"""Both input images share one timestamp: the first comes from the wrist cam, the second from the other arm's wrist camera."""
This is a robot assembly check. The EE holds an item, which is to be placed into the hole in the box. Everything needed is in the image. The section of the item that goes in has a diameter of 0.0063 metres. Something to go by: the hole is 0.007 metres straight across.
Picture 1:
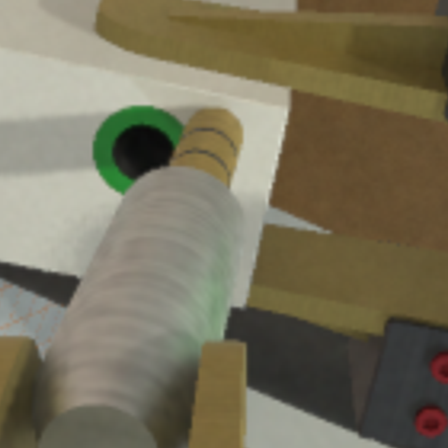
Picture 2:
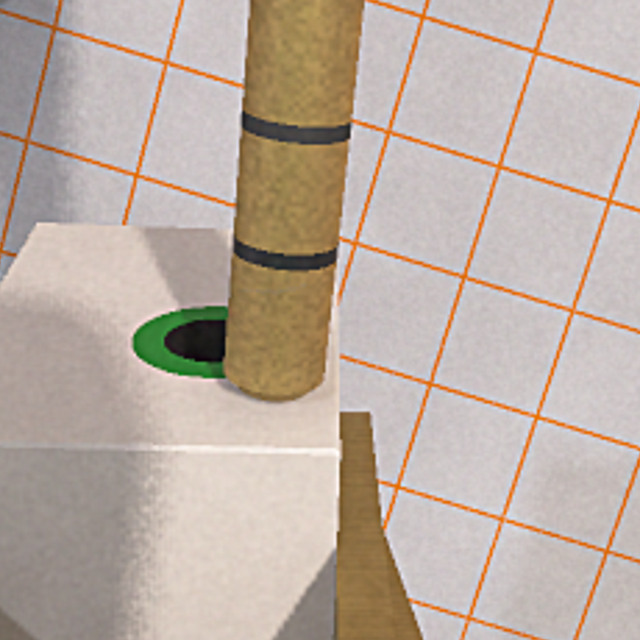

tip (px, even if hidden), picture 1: [215, 132]
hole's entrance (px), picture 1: [144, 153]
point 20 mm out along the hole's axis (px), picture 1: [120, 230]
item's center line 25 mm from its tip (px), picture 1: [187, 209]
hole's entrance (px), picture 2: [215, 340]
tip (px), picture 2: [273, 386]
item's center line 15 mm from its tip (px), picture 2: [293, 155]
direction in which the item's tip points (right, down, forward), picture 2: [-0.12, 0.90, 0.41]
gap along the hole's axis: 0 mm
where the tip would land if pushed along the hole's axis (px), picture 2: [273, 391]
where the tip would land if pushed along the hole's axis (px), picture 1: [215, 131]

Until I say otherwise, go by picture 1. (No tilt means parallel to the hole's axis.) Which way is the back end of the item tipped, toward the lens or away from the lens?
Toward the lens

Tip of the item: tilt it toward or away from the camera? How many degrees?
Toward, 4°

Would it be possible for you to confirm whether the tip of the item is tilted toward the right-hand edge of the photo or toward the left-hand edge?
It is tilted toward the right-hand edge.

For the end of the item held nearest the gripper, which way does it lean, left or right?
left

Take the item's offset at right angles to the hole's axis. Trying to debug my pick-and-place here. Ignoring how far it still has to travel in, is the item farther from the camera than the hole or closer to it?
Closer

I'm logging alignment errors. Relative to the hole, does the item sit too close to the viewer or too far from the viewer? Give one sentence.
It sits too close to the viewer.

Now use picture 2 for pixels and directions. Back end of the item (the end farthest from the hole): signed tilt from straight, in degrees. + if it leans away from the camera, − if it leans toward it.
2°
